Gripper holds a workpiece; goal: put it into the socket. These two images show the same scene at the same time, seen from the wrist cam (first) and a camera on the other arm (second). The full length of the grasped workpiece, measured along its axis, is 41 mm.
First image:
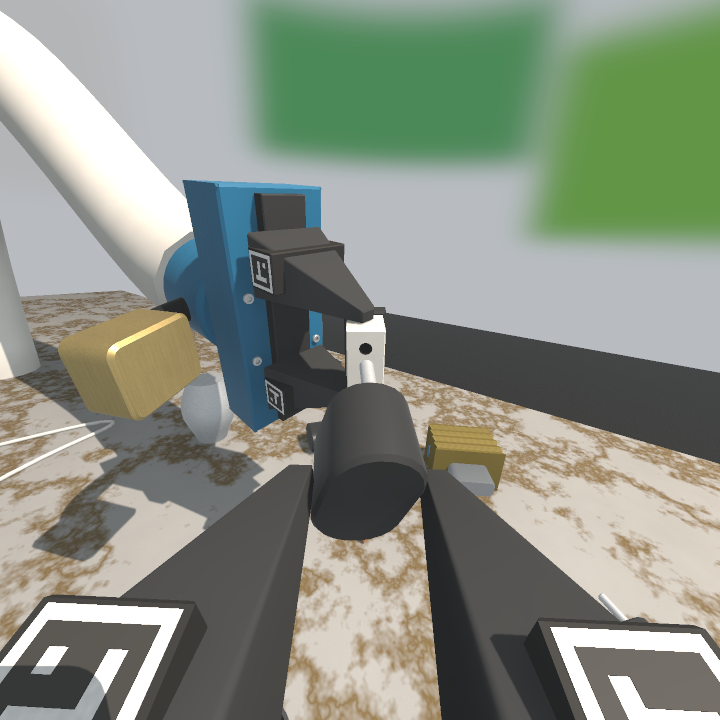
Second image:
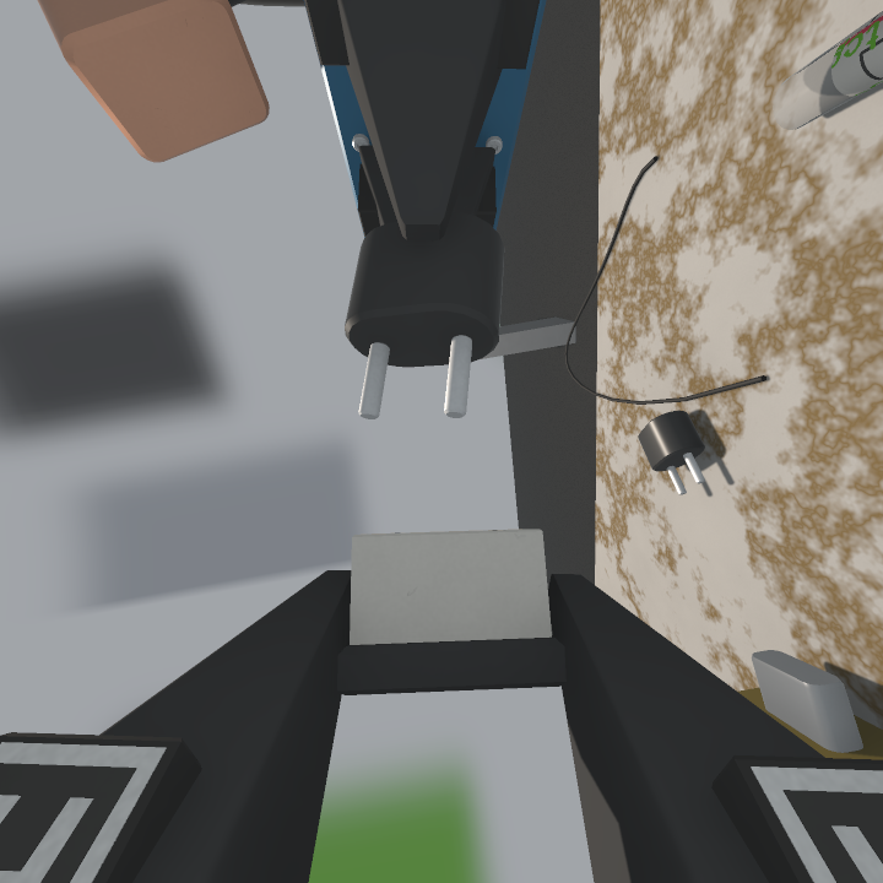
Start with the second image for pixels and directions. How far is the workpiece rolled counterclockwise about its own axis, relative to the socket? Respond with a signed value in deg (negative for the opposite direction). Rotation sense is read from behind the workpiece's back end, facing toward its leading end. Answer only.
-18.7

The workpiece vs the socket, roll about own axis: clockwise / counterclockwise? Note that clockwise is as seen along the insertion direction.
Clockwise

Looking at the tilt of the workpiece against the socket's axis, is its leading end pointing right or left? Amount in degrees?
7.7° left

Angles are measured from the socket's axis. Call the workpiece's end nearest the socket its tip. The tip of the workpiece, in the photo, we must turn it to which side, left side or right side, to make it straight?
right

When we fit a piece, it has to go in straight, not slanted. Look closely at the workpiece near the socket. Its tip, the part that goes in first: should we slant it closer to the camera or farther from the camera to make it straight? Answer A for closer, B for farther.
B

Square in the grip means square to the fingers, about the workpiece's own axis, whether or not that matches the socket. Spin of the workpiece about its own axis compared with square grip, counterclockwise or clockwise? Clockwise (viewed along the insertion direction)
Clockwise

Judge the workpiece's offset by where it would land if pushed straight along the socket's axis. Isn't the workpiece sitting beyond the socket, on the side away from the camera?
No
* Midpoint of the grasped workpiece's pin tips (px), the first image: (356, 387)
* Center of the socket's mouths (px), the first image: (365, 370)
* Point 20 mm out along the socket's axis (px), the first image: (366, 398)
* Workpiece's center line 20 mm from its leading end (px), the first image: (360, 434)
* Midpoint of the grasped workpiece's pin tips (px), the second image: (410, 415)
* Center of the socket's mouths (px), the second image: (446, 531)
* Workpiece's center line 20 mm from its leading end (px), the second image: (421, 330)
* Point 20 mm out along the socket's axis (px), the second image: (443, 434)
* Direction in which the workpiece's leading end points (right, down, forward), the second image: [-0.10, 0.95, -0.29]
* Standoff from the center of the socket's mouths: 23.1 mm
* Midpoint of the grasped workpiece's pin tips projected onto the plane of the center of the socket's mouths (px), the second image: (411, 532)
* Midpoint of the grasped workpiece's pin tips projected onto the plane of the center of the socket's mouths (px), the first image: (356, 355)
